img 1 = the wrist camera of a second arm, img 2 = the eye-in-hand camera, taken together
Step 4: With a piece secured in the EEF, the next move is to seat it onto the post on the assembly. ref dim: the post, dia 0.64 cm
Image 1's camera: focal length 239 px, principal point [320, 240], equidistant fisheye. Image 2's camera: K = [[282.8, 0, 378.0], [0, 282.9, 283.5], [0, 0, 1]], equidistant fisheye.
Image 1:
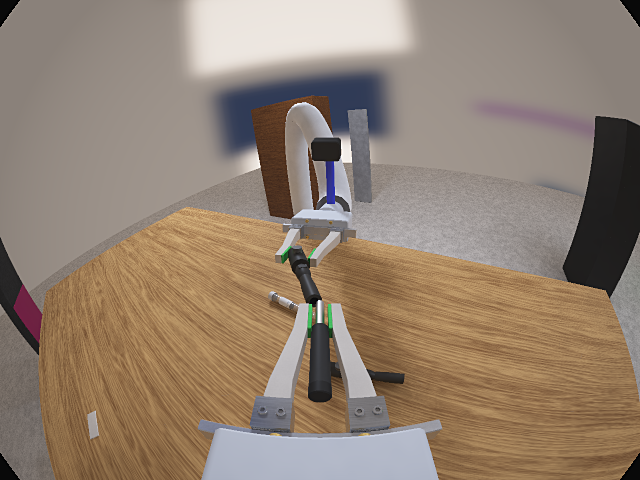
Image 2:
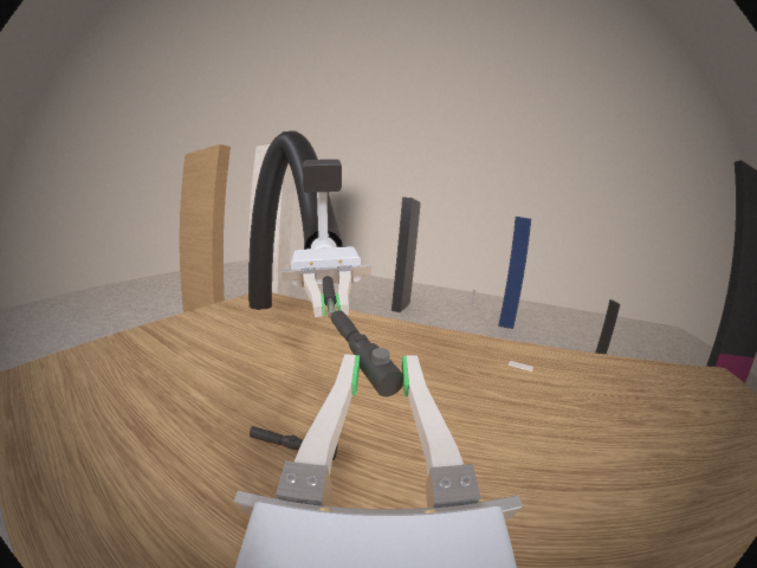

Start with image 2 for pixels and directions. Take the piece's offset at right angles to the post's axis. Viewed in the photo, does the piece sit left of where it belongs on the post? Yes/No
No
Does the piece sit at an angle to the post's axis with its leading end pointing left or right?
Left
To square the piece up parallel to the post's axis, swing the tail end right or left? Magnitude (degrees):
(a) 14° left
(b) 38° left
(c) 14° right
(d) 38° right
a
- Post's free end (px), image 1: [319, 303]
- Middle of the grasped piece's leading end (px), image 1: [314, 301]
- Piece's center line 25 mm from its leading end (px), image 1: [307, 284]
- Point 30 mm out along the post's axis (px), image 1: [319, 283]
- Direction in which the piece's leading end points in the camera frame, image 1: [0.25, 0.35, -0.90]
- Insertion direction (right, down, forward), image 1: [0.00, 0.36, -0.93]
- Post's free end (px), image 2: [332, 315]
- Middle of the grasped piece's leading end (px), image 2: [338, 317]
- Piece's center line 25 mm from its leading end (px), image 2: [349, 331]
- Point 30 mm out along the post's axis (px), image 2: [335, 334]
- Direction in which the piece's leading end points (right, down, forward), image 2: [-0.45, -0.33, 0.83]
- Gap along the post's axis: 3.4 mm
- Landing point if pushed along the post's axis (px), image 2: [337, 315]
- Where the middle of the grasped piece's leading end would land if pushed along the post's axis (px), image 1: [314, 303]
